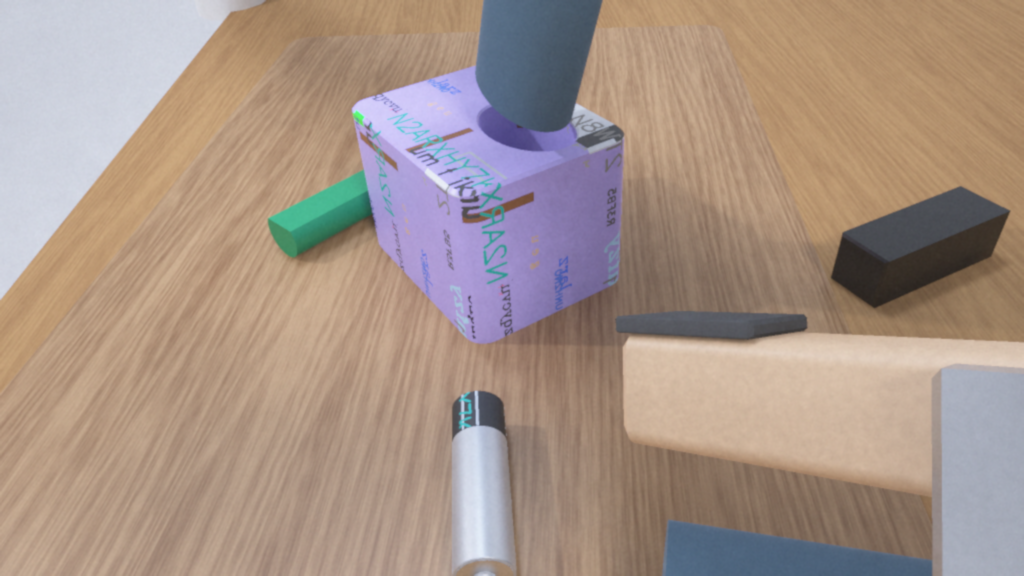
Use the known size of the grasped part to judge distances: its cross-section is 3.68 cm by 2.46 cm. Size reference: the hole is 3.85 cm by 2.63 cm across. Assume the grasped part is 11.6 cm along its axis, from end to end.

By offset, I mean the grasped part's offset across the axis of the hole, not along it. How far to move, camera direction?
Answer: 7.5 mm away from the camera.
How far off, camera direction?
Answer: 7.5 mm too close to the camera.
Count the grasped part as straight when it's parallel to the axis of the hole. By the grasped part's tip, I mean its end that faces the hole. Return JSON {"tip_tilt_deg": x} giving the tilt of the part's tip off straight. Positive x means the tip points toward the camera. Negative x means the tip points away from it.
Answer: {"tip_tilt_deg": -16}
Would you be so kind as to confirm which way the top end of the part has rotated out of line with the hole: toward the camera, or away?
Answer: Toward
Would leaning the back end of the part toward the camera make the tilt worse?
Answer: Yes
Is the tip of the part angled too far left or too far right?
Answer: Too far left
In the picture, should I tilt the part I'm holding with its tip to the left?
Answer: No
